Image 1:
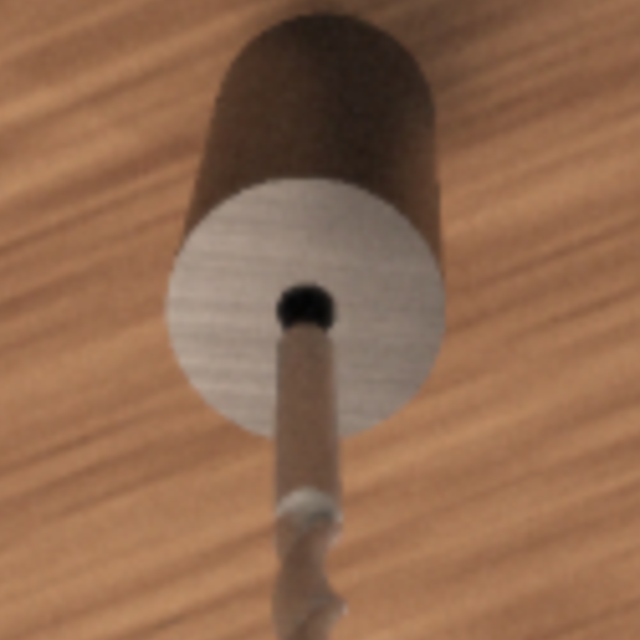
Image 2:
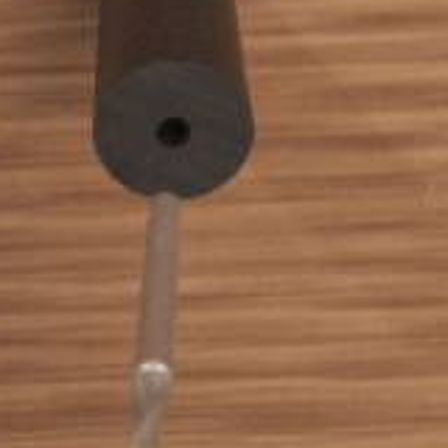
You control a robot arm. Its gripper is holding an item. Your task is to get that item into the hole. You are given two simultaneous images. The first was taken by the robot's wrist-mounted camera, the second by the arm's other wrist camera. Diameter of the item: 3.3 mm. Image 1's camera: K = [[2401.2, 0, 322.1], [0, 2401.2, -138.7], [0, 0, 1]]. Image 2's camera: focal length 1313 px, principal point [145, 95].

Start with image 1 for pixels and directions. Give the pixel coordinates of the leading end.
[305, 350]

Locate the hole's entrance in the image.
[306, 311]

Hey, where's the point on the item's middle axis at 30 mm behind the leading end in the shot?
[309, 573]

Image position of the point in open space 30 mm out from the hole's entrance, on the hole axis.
[284, 538]

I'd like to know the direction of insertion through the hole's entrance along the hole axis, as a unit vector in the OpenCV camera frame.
[0.03, -0.19, 0.98]

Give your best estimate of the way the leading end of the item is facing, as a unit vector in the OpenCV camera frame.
[-0.01, -0.13, 0.99]

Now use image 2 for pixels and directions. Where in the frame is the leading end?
[165, 204]

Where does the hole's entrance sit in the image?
[173, 132]

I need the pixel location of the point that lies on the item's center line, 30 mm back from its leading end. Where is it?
[149, 426]

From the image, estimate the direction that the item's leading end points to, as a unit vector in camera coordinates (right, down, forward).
[0.06, -0.52, 0.85]

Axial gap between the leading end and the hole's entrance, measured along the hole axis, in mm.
11.0 mm

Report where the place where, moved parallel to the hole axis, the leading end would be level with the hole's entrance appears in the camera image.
[163, 146]

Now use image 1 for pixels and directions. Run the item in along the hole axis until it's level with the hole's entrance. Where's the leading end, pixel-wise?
[311, 281]

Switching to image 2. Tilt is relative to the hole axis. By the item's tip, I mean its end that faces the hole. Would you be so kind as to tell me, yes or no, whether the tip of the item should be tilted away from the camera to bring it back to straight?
Yes

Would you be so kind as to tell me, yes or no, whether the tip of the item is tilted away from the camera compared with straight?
No

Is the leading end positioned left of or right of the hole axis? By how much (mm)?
Left, 1.1 mm

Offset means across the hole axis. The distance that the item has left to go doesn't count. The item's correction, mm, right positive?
1.1 mm

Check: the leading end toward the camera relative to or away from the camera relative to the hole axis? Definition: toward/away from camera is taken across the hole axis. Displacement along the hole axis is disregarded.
Away

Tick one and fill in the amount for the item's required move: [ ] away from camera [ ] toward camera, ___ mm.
Toward camera, 1.7 mm

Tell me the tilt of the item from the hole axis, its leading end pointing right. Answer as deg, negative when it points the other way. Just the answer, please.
4

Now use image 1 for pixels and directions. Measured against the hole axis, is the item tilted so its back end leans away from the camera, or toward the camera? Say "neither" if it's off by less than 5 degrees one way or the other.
neither

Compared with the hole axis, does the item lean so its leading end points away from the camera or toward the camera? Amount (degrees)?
Away, 4 degrees
